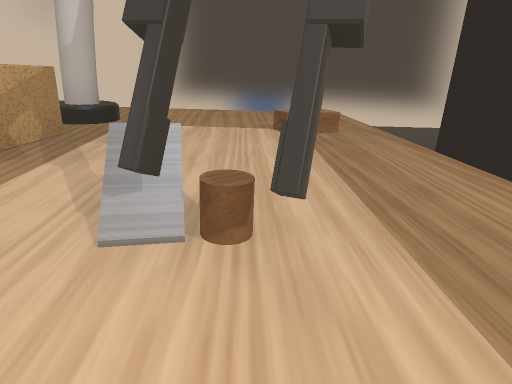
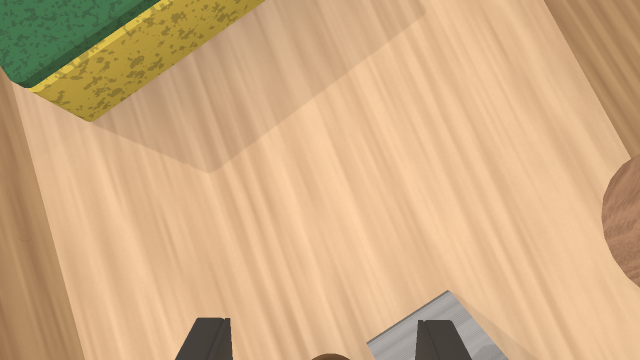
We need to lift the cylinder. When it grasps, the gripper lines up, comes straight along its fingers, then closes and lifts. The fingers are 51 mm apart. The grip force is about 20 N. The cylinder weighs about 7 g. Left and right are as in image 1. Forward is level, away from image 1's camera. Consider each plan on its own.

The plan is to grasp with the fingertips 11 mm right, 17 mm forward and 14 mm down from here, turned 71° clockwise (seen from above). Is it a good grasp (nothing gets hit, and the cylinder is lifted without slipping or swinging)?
Yes

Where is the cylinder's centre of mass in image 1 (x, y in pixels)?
(226, 205)

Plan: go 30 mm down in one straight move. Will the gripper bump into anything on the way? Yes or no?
Yes

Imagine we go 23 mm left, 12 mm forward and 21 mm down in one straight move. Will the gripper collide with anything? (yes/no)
yes
